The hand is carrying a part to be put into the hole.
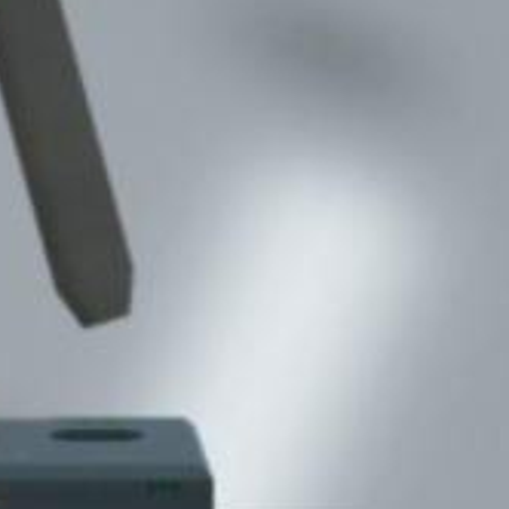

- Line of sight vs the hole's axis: 77°
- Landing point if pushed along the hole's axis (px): (106, 440)
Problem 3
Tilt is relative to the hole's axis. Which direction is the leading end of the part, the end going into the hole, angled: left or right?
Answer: right
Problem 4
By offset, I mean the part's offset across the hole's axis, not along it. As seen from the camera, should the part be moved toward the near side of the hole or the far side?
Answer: far
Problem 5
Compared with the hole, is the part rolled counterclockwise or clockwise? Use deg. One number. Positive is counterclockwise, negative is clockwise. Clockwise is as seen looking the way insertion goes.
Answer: 28
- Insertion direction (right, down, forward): [0.00, 0.99, 0.16]
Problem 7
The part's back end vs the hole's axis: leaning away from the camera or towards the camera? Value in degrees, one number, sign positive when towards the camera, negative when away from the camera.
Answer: -4
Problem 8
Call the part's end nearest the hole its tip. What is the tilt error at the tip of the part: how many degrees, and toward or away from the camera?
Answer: 4° toward the camera
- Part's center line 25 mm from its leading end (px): (34, 59)
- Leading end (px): (106, 321)
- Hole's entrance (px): (96, 435)
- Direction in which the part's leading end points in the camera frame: [0.27, 0.96, 0.08]
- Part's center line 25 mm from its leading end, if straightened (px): (106, 47)
